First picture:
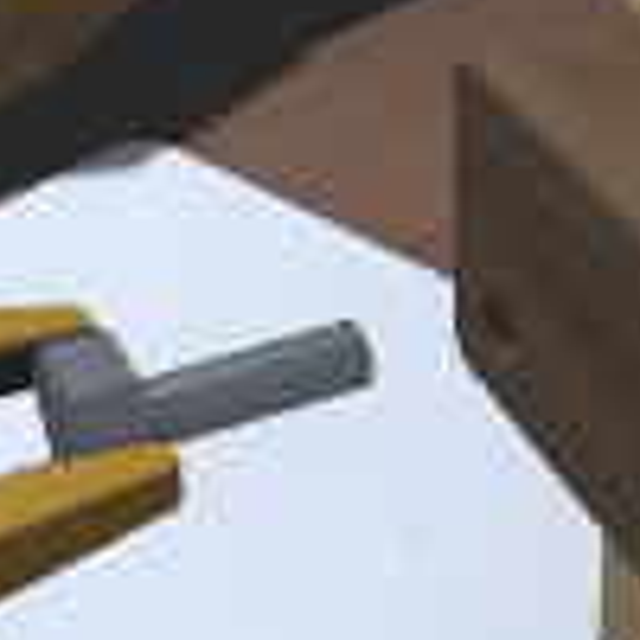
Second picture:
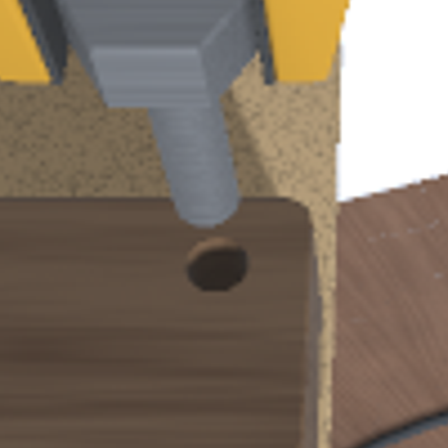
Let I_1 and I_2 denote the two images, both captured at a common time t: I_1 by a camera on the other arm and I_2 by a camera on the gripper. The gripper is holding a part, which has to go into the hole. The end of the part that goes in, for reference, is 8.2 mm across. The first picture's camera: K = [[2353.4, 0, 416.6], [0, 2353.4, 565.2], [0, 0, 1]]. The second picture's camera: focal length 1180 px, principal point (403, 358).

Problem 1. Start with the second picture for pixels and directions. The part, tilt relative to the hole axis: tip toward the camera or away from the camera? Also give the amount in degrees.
Toward, 1 deg
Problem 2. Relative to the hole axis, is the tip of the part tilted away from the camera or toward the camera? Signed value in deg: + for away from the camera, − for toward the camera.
-1
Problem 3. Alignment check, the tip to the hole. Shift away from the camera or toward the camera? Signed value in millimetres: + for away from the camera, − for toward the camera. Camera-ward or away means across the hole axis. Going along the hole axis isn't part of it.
+1.5
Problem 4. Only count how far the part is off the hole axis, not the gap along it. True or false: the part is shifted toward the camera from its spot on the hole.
True
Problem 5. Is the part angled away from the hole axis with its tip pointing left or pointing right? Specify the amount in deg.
0 deg
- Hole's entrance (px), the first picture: (499, 329)
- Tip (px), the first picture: (359, 352)
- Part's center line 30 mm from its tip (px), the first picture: (114, 425)
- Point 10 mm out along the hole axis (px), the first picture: (422, 350)
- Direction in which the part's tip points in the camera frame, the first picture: [0.91, -0.30, 0.30]
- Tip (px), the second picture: (207, 199)
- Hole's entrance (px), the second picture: (217, 264)
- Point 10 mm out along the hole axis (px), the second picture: (206, 224)
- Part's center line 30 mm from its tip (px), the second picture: (164, 27)
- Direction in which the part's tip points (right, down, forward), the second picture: [0.00, 0.48, 0.88]
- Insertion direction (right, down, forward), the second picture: [0.00, 0.46, 0.89]
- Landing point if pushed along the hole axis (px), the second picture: (225, 272)
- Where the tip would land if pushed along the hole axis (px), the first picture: (495, 315)
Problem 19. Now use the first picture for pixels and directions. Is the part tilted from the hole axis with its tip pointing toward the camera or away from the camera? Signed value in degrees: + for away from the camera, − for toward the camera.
-1
